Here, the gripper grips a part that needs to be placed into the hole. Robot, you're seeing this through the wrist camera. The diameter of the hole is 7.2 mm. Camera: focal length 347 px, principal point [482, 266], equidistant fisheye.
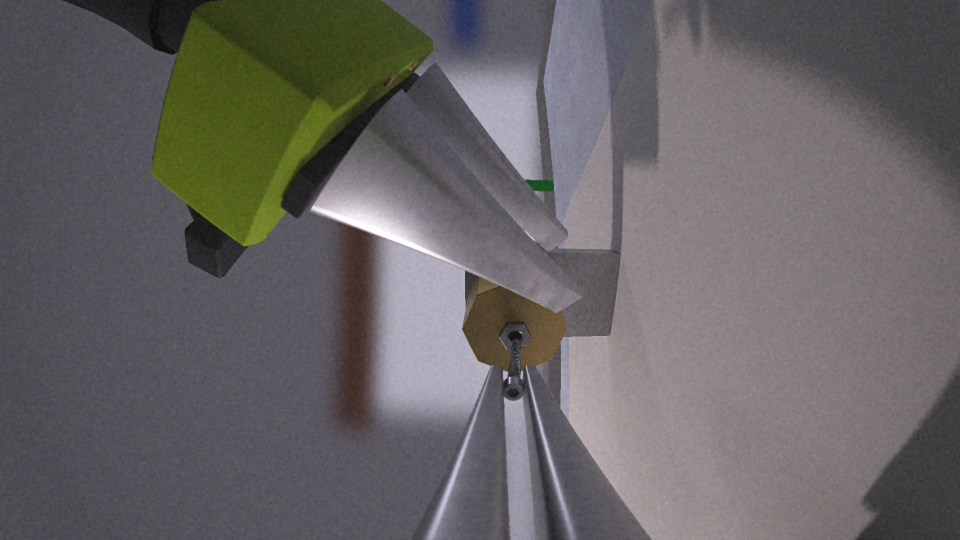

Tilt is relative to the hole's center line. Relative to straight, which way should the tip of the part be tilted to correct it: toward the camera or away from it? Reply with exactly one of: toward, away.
toward
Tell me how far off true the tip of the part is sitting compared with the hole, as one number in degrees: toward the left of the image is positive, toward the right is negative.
-5°
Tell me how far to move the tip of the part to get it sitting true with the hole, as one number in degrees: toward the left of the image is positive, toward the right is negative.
5°
